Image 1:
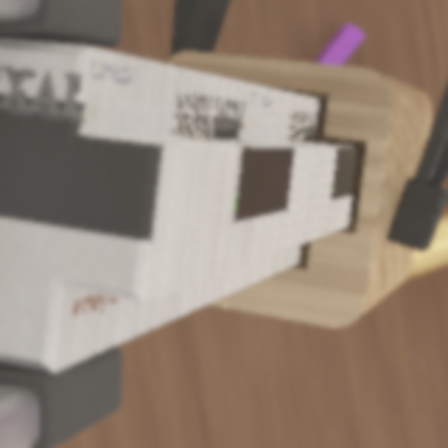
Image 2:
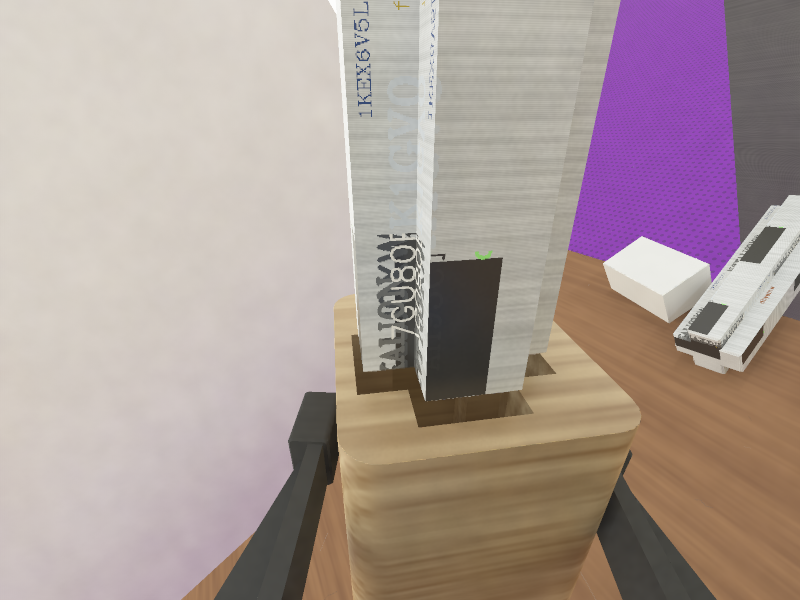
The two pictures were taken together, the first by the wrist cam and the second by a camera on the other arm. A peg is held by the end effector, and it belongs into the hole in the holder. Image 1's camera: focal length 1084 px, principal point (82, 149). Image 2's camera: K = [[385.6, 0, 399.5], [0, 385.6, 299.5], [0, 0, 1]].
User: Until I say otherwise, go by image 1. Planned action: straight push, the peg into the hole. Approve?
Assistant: Yes. It's lined up and straight, so slide it straight in.

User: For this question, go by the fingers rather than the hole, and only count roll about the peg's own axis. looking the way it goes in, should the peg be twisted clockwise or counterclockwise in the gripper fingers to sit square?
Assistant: counterclockwise

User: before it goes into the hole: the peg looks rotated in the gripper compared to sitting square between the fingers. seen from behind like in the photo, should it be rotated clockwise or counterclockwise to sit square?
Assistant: counterclockwise
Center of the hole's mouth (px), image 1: (273, 175)
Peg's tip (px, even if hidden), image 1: (271, 176)
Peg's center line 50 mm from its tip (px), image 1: (212, 181)
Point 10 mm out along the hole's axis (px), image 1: (262, 176)
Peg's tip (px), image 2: (445, 341)
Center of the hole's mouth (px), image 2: (446, 352)
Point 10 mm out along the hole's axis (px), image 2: (449, 315)
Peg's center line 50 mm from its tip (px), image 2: (460, 93)
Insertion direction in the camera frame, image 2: [-0.01, 0.89, 0.46]
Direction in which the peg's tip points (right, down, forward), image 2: [0.00, 0.88, 0.47]
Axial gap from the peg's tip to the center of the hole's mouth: 3.2 mm
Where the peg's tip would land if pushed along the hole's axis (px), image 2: (444, 353)
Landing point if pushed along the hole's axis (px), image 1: (274, 176)

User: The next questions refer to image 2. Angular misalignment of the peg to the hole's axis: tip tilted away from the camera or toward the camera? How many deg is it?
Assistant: 0 degrees

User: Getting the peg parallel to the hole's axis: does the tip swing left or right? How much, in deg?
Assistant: Left, 1 degree
